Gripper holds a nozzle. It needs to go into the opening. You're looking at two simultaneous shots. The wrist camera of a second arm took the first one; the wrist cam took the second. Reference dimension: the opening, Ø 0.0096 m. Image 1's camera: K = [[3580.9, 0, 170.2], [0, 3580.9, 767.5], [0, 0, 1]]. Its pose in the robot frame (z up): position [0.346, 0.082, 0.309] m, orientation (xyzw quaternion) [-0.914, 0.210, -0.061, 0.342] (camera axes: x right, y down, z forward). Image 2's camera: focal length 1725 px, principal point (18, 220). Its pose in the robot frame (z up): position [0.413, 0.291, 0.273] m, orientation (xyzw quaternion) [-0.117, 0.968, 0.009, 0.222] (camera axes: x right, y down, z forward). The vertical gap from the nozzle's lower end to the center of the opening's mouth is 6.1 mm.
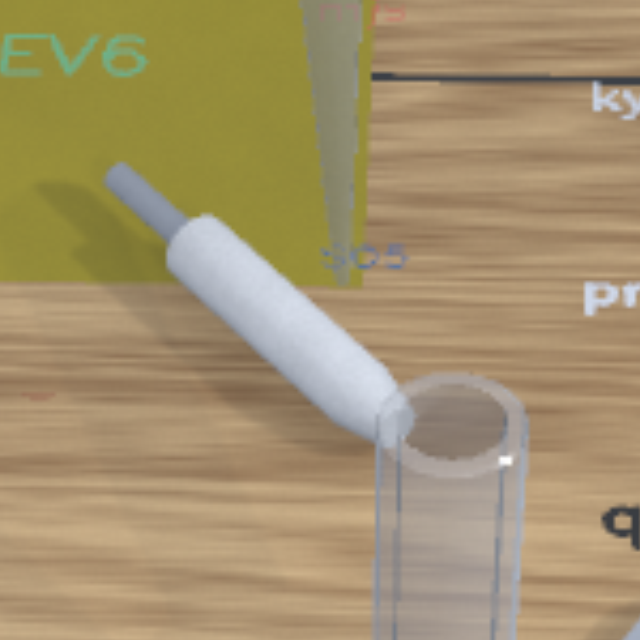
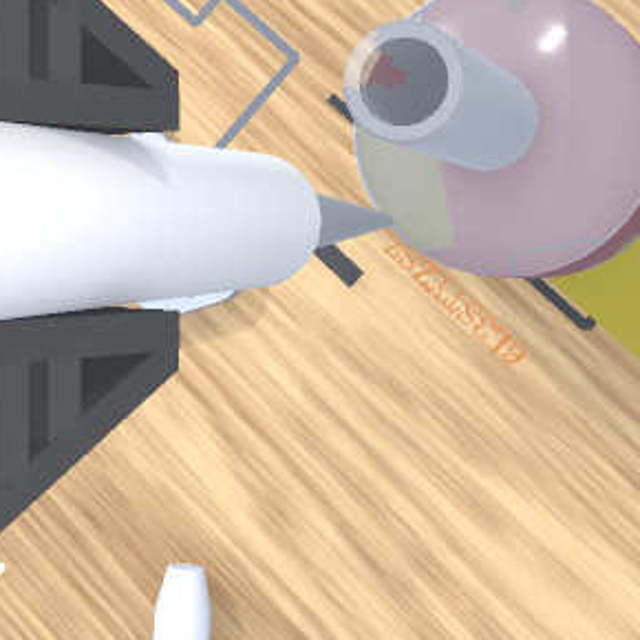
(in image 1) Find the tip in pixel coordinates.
(342, 281)
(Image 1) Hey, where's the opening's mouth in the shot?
(452, 421)
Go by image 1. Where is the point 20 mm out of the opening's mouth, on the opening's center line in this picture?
(459, 248)
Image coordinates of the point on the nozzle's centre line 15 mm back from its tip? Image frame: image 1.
(337, 147)
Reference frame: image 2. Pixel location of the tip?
(387, 220)
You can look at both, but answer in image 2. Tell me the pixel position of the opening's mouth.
(403, 81)
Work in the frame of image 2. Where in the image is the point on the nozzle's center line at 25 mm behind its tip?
(326, 220)
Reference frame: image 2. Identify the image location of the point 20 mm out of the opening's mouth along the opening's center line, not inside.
(355, 59)
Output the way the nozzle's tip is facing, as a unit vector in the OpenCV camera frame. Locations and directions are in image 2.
[0.42, 0.00, 0.91]
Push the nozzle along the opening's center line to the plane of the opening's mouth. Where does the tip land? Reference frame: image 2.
(401, 222)
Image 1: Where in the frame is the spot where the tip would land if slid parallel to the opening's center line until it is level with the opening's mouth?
(342, 332)
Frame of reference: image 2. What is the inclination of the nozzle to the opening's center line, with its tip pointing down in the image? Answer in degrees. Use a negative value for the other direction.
-2.0
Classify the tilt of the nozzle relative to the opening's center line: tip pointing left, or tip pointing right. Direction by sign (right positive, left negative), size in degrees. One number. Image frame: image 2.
-1.0
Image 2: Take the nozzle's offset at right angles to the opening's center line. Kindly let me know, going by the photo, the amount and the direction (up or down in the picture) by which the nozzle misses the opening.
Down, 15 mm
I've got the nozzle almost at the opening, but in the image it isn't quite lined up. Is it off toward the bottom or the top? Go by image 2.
bottom
